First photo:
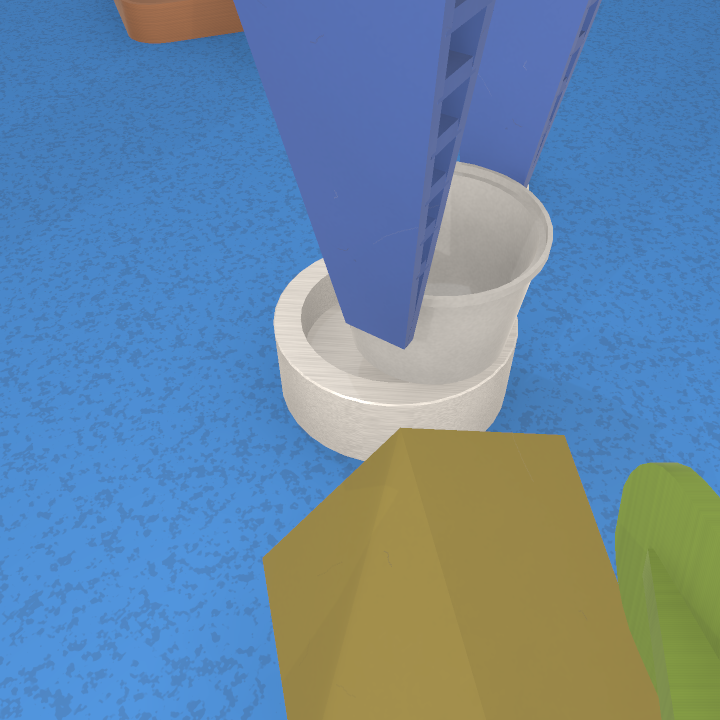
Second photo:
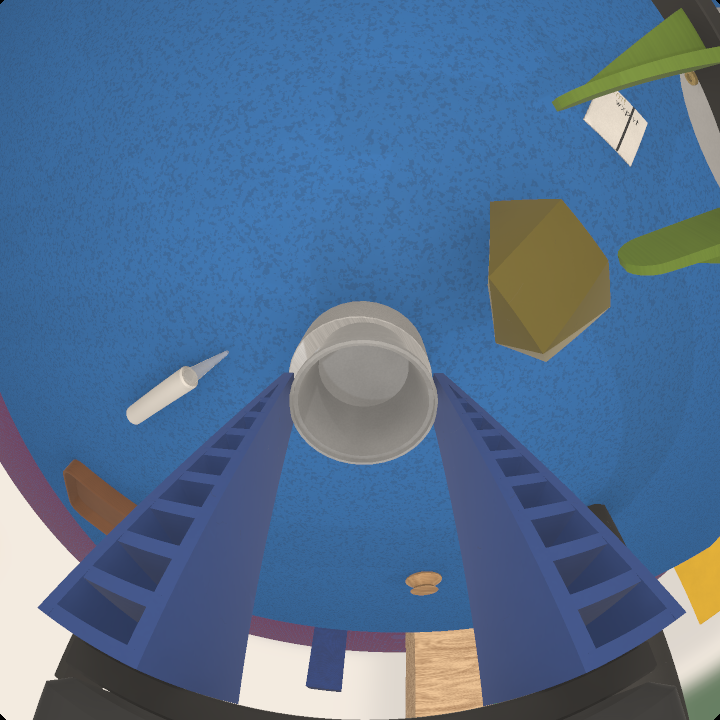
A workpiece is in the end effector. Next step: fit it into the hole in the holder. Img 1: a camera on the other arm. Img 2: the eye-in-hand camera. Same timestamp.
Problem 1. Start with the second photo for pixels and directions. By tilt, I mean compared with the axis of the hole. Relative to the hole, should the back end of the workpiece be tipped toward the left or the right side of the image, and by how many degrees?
Toward the left side, 3 degrees
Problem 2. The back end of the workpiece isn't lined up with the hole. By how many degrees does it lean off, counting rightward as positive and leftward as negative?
+3°
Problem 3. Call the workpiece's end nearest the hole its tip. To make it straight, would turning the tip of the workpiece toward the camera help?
Yes
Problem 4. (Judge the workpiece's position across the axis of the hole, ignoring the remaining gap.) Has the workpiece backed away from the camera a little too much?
No
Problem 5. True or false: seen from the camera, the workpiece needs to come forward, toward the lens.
False
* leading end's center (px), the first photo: (428, 324)
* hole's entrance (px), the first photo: (395, 313)
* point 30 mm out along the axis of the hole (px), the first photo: (399, 211)
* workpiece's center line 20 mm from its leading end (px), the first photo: (434, 261)
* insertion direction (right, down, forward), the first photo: [0.01, 0.70, 0.71]
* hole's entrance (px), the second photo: (359, 386)
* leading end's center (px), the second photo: (363, 367)
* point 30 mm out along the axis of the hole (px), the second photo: (354, 431)
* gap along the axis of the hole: 3 mm
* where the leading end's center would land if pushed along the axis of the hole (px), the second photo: (364, 364)
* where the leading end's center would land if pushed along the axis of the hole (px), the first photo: (427, 332)
